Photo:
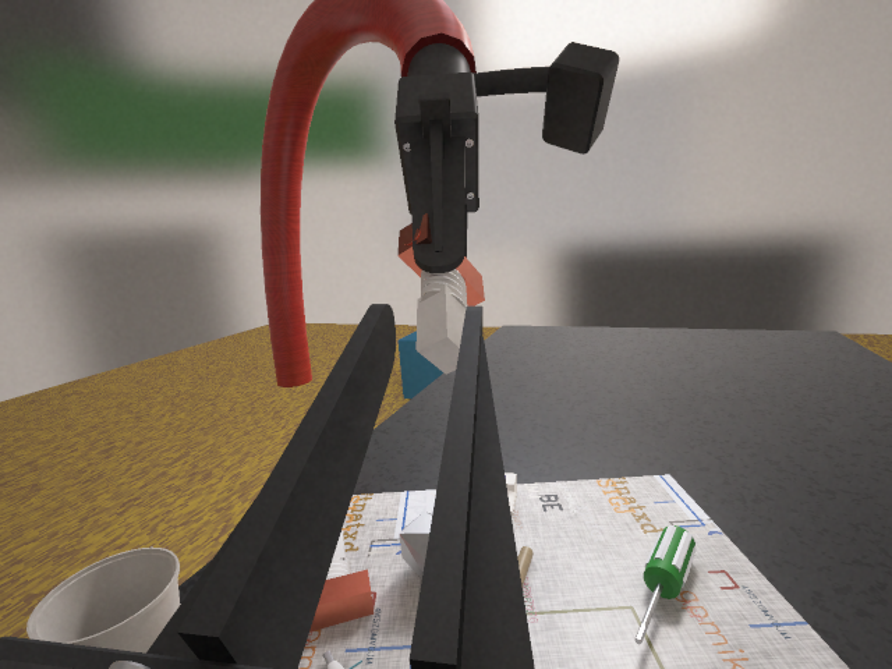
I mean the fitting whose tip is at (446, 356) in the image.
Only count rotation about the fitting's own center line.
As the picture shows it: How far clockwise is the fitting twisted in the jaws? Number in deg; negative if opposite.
-32

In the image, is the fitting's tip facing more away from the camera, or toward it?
toward

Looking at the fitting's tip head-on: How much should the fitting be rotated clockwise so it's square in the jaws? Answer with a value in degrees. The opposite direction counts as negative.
32
